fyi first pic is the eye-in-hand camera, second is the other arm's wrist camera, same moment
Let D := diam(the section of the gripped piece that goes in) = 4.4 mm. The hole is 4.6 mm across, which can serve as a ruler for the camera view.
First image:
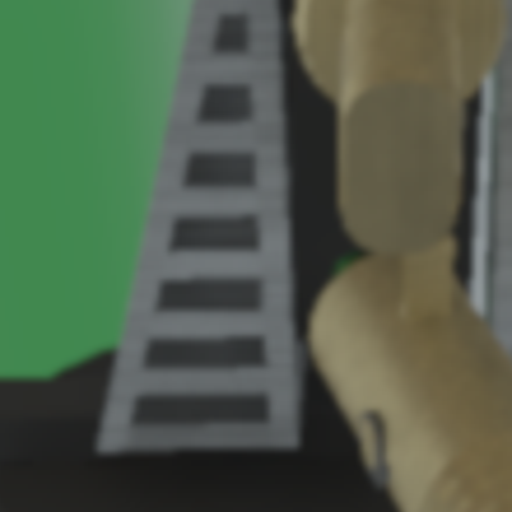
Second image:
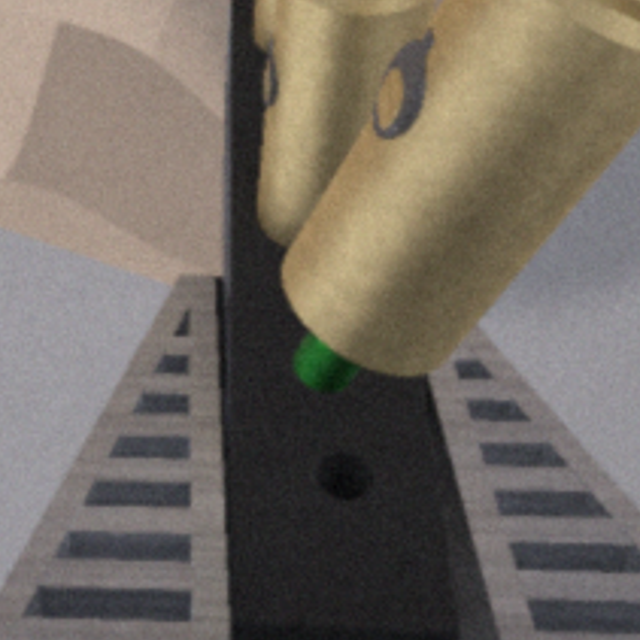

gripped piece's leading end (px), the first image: [356, 274]
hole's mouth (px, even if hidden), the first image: [394, 210]
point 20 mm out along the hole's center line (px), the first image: [393, 341]
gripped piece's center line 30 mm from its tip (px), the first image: [491, 487]
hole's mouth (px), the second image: [344, 475]
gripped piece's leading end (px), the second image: [319, 370]
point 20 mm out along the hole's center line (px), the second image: [383, 287]
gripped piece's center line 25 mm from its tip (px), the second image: [521, 89]
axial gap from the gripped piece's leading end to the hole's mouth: 11.2 mm
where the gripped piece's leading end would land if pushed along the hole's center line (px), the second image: [303, 468]
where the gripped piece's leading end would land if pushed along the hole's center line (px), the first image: [358, 204]

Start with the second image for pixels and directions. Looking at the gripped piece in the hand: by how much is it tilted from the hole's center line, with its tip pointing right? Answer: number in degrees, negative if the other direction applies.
-20

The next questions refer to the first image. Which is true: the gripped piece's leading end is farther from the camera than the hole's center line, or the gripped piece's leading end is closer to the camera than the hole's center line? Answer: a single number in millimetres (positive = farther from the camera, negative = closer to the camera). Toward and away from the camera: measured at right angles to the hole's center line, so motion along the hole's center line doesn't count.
-0.6
